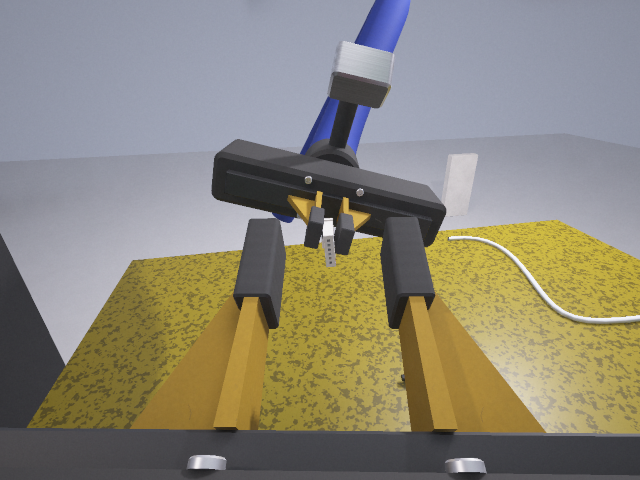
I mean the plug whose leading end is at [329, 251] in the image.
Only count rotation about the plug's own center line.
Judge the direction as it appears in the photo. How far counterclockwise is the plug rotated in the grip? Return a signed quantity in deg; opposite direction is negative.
19

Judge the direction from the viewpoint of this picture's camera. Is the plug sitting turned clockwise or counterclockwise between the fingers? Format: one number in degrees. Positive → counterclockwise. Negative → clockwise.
19

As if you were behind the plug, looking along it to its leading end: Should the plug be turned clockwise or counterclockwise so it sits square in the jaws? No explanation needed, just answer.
counterclockwise
